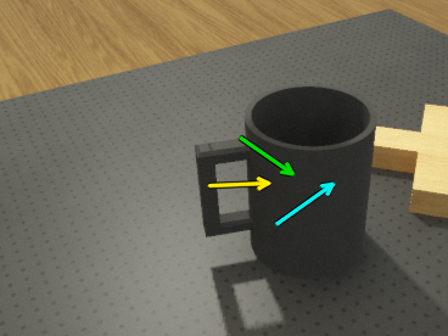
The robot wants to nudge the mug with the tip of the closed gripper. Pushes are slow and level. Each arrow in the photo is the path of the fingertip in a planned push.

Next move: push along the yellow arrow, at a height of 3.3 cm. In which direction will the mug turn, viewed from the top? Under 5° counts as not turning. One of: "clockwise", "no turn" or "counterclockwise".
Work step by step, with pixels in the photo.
The push goes from (209, 185) to (268, 183).
In the photo, it goes mostly right.
The center of mass is at (298, 190). Projected to the push's height, it's at (298, 197).
The push's line passes above the center of mass.
Pushing right, above the center of mass, turns it clockwise.
Answer: clockwise
